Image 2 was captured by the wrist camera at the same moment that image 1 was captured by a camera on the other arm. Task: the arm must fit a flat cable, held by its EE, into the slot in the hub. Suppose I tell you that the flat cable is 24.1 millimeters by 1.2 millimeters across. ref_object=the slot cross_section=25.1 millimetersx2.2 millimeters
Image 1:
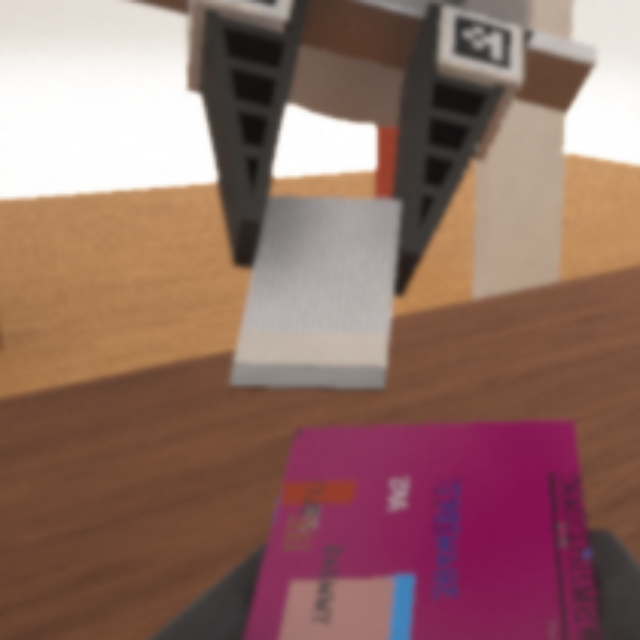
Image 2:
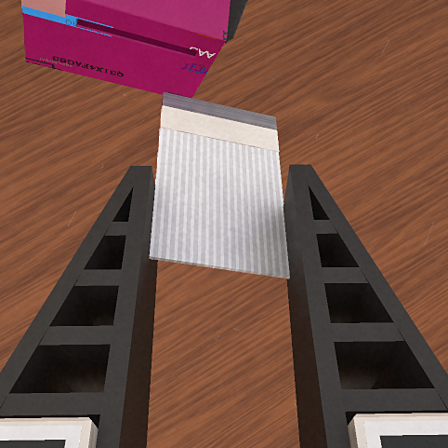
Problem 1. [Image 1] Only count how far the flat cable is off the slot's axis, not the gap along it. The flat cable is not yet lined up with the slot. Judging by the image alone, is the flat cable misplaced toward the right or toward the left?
Toward the left
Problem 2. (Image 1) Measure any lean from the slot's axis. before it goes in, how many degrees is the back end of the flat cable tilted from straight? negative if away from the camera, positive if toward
+22°
